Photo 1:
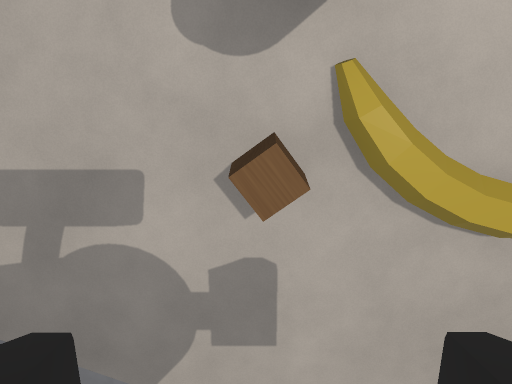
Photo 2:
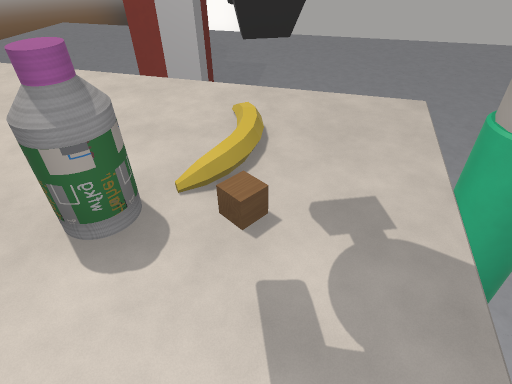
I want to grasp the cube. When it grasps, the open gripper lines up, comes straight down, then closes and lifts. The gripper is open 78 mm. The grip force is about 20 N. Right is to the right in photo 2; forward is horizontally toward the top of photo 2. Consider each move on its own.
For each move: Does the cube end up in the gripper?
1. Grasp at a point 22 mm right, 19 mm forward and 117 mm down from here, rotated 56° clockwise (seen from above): No
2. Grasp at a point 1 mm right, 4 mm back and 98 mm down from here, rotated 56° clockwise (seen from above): No
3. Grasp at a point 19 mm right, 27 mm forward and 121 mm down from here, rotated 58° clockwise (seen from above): No
